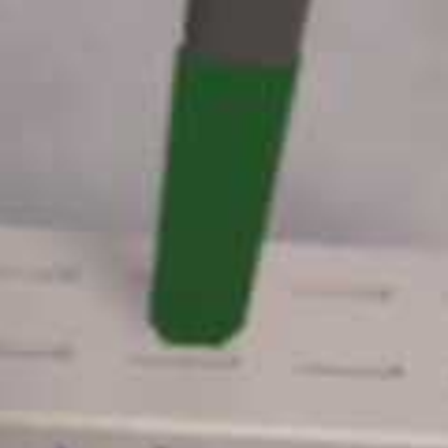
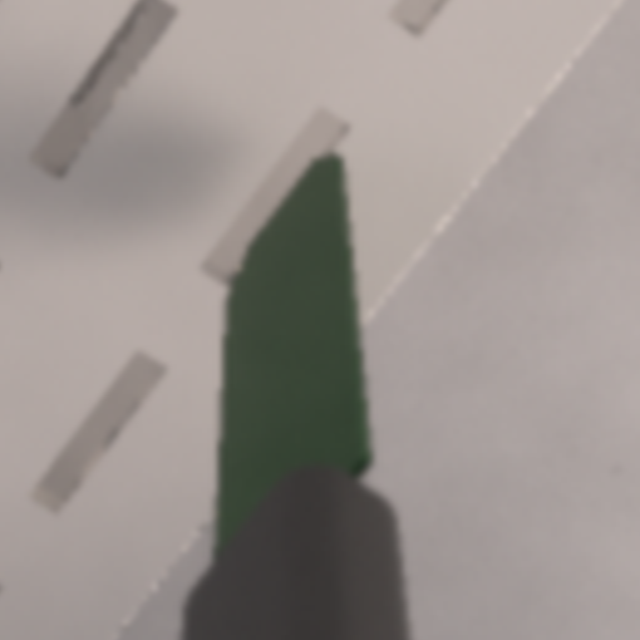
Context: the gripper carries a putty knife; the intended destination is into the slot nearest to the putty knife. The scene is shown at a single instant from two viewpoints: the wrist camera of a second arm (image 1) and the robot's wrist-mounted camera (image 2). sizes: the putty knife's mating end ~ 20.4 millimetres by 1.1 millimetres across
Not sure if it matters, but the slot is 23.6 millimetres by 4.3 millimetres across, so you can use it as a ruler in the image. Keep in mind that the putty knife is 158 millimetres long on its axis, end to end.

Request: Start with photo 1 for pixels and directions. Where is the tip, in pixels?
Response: (192, 346)
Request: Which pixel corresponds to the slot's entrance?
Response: (183, 357)
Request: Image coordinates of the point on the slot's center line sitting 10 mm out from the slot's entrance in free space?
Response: (188, 327)
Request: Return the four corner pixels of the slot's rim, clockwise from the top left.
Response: (129, 346), (237, 352), (238, 368), (129, 361)
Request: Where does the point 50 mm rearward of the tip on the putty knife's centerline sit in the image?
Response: (221, 165)
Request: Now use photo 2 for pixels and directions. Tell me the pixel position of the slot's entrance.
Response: (273, 198)
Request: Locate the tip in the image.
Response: (283, 202)
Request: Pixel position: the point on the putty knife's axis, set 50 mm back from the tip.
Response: (286, 413)
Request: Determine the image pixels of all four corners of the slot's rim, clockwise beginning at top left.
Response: (320, 104), (352, 126), (229, 289), (197, 268)
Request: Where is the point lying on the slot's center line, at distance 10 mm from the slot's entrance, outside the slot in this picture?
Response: (274, 233)
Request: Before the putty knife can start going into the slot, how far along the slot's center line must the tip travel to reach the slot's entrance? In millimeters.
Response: 4.0 mm
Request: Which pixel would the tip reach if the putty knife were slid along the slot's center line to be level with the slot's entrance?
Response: (282, 189)
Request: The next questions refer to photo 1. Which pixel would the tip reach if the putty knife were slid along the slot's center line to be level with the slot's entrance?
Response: (190, 358)
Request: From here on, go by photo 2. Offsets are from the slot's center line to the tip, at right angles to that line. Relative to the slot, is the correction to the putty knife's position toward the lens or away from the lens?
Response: Away from the lens
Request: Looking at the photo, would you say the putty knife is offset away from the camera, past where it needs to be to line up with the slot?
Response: No
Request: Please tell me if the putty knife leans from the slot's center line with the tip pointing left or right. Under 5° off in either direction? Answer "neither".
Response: neither
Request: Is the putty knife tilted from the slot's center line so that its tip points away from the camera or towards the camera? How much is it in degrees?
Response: 0°
